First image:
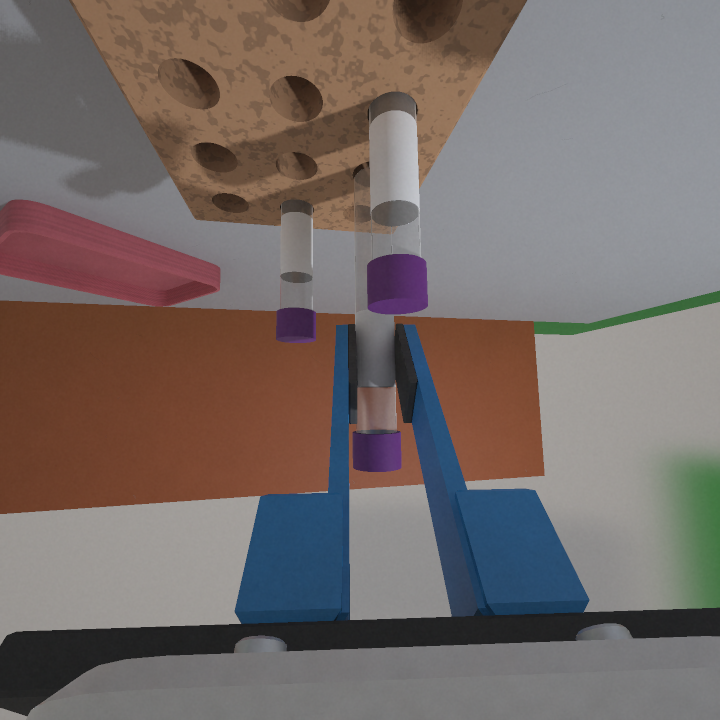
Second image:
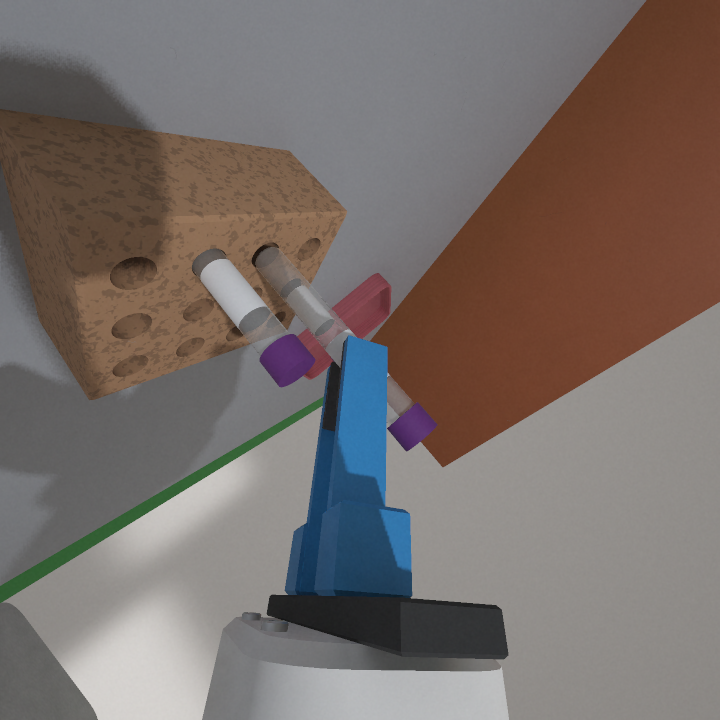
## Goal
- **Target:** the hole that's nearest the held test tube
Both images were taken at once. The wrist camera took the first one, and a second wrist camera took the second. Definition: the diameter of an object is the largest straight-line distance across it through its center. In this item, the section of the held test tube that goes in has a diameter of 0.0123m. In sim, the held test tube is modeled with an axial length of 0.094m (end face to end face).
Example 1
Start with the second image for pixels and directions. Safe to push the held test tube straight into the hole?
Yes. It's lined up and straight, so guide it straight in.
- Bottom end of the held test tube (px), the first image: (372, 178)
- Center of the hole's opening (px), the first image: (372, 174)
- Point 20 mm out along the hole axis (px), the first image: (373, 231)
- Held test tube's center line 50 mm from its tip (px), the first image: (374, 325)
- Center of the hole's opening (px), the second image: (265, 255)
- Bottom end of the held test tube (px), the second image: (267, 257)
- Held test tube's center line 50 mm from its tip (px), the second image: (344, 347)
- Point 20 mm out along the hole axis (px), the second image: (295, 289)
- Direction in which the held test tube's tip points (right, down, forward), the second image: [-0.64, -0.74, 0.19]
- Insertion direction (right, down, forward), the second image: [-0.64, -0.74, 0.20]
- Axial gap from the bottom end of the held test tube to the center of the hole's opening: 1.2 mm
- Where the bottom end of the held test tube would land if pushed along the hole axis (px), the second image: (265, 255)
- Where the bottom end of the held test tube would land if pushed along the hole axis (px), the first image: (372, 174)
